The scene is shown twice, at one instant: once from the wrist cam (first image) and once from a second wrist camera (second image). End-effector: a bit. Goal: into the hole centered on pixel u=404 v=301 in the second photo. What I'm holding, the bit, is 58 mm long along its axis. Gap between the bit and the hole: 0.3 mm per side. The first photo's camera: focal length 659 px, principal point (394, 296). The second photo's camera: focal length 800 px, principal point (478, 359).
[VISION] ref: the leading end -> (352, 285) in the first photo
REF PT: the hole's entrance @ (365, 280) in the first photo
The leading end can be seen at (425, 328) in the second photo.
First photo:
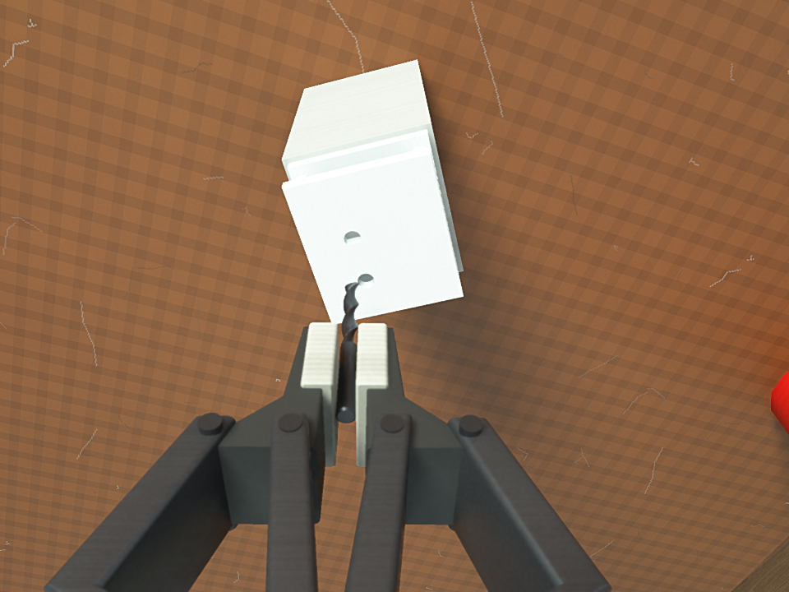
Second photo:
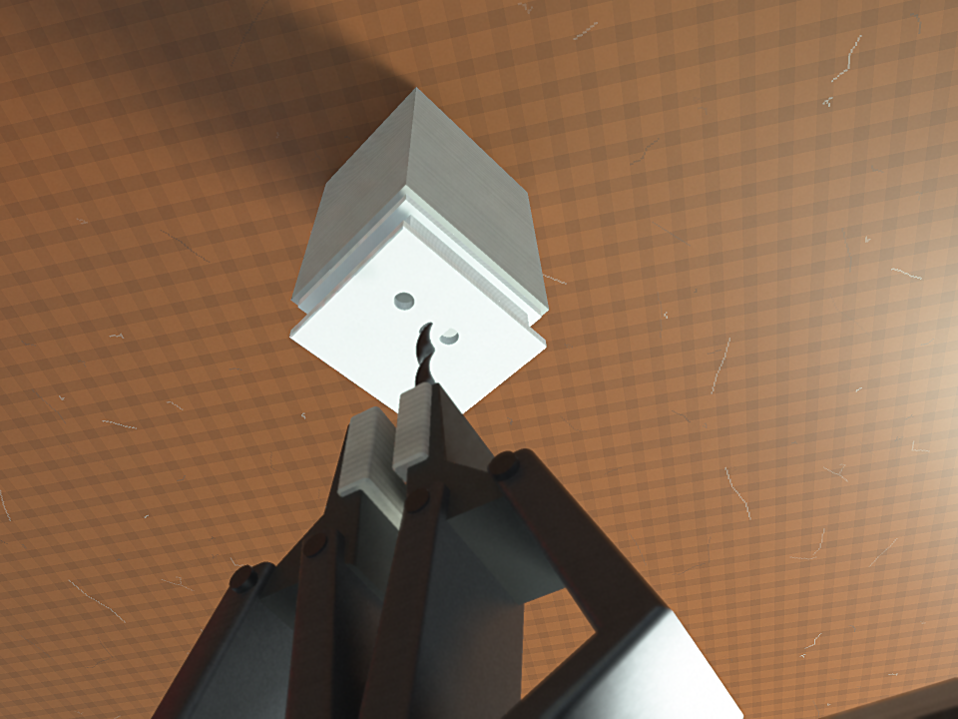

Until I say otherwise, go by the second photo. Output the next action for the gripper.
Swing the bit's back end 2.5 deg nearer to the camera, pivoting on its leading end. Shift the bit 5.7 mm to the left and 1.1 mm nearer to the camera. Then push it straight in.
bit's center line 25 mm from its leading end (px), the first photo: (349, 332)
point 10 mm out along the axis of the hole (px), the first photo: (365, 298)
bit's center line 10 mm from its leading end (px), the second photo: (425, 354)
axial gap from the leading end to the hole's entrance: 9.5 mm
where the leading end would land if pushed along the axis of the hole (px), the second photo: (426, 306)
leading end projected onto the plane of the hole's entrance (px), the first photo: (352, 269)
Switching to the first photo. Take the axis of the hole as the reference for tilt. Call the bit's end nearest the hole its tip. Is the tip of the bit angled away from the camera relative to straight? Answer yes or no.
yes
